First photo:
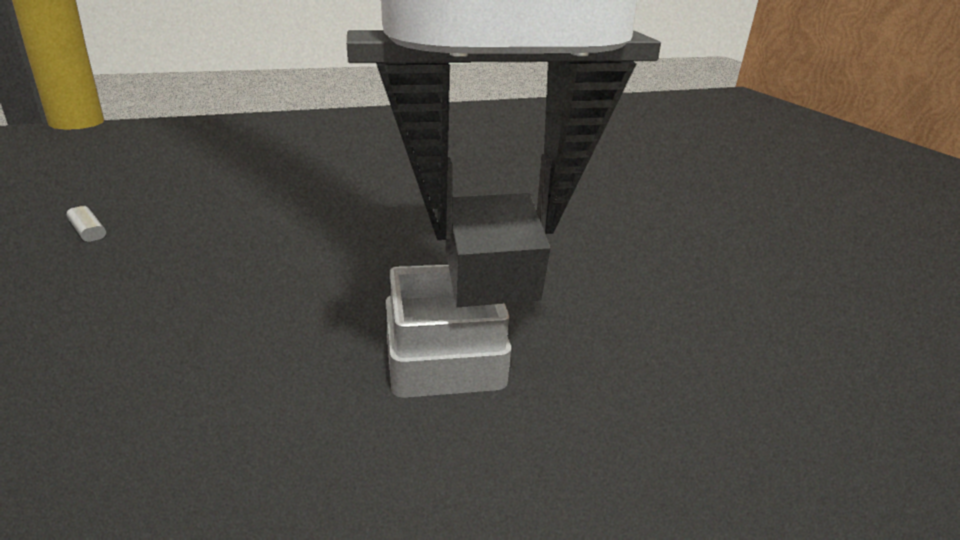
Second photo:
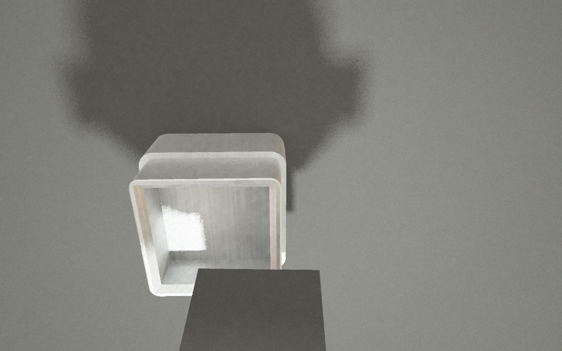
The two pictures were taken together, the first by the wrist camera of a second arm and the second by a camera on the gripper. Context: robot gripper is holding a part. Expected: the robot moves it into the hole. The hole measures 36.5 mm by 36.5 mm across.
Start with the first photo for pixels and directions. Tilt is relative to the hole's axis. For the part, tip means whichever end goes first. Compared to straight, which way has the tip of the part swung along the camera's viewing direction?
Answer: Away from the camera
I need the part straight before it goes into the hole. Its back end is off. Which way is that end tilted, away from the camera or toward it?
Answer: Toward the camera.
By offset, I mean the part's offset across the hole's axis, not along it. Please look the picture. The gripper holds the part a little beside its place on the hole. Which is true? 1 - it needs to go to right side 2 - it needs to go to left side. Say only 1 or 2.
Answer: 2
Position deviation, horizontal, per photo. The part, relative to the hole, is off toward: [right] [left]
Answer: Right
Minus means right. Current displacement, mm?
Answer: -17 mm
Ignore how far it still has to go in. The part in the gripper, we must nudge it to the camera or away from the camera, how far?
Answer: Away from the camera, 8 mm.
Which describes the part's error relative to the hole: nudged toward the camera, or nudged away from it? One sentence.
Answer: It's nudged toward the camera.
